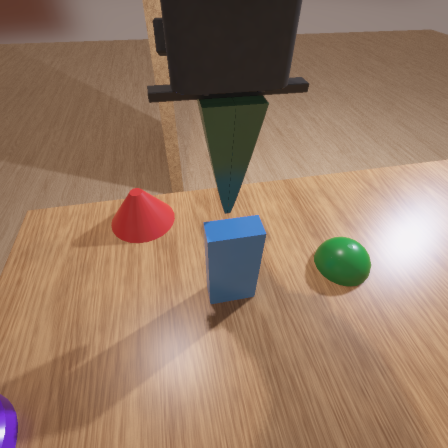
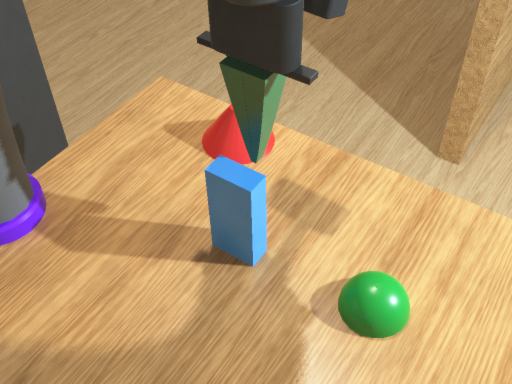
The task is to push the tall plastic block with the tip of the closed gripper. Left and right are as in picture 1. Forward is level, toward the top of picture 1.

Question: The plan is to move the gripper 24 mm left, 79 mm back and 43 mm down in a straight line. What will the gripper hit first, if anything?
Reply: The tall plastic block
